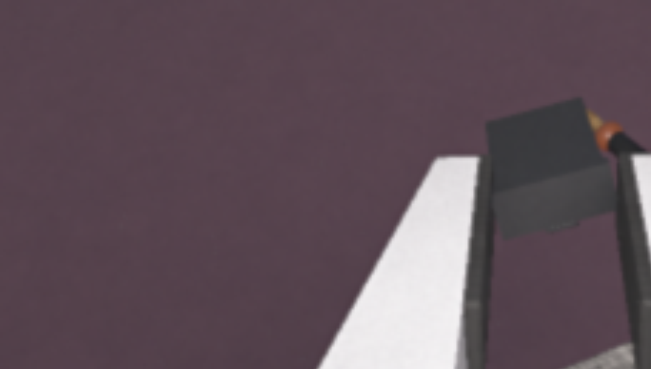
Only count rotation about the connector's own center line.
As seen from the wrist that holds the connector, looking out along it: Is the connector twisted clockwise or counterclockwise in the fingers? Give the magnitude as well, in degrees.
counterclockwise, 13 degrees
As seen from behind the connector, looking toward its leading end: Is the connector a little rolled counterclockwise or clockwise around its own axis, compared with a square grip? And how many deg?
counterclockwise, 13 degrees
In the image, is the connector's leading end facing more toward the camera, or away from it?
away
